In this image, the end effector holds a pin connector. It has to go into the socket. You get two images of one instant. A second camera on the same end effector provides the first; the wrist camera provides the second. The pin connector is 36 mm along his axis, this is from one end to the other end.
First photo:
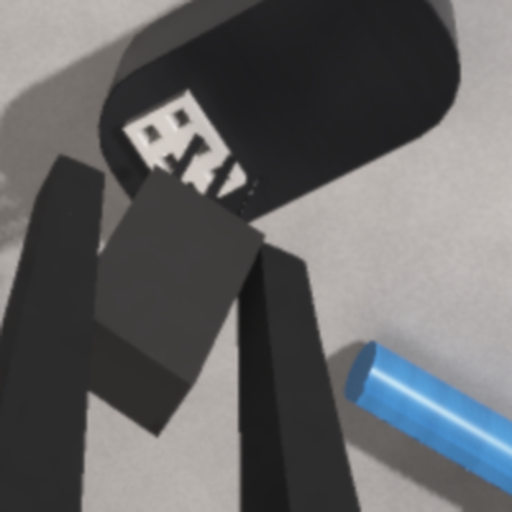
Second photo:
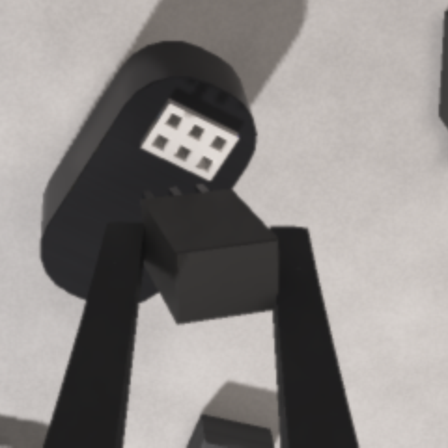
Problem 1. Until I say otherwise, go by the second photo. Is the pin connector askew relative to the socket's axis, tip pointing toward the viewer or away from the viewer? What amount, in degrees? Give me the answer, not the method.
Away, 13 deg
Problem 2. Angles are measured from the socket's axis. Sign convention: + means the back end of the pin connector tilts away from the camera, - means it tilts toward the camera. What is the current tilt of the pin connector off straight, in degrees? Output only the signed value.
-13
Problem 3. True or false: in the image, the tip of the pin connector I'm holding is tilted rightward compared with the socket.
False
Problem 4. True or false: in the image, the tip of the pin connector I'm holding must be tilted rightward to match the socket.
True
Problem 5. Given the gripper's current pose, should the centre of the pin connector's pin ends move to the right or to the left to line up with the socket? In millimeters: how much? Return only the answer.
Right, 5 mm
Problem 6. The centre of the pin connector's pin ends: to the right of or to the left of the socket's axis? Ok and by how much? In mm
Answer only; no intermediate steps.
Left, 5 mm
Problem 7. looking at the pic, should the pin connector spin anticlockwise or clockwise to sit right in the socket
clockwise
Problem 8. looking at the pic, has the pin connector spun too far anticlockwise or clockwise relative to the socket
anticlockwise
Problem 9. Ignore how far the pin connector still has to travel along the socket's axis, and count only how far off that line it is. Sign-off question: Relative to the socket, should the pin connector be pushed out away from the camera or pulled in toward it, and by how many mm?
In toward the camera, 6 mm
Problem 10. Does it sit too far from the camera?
Yes.
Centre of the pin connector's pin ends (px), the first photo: [223, 172]
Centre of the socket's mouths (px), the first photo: [183, 156]
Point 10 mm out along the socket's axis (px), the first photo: [174, 193]
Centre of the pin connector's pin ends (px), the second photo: [173, 205]
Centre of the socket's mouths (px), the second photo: [190, 142]
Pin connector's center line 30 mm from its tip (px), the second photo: [217, 266]
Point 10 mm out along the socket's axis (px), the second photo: [195, 170]
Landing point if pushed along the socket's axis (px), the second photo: [168, 174]
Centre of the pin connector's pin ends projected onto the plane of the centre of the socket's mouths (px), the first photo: [230, 133]
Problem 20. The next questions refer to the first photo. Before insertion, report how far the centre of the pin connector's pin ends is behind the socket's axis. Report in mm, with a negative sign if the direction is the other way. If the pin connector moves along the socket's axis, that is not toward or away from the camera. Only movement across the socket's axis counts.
-5
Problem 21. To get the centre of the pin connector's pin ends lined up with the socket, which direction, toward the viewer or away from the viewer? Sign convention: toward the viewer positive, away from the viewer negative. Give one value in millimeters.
-5
